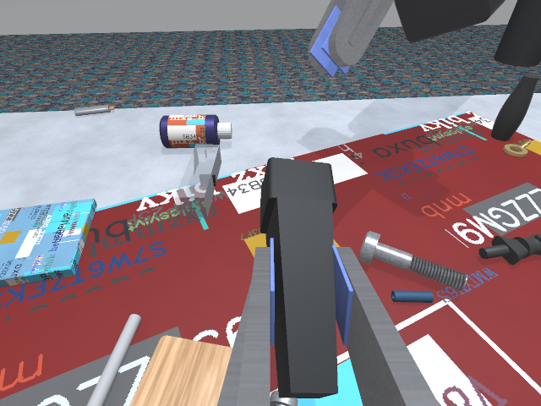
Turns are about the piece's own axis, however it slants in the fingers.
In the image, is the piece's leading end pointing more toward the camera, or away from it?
away

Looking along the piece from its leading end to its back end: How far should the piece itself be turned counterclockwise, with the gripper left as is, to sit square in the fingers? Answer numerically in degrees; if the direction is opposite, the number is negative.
-9

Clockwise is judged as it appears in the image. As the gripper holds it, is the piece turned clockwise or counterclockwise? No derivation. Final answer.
clockwise

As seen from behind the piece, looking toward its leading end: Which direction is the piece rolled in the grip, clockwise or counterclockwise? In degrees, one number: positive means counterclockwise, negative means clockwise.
-9
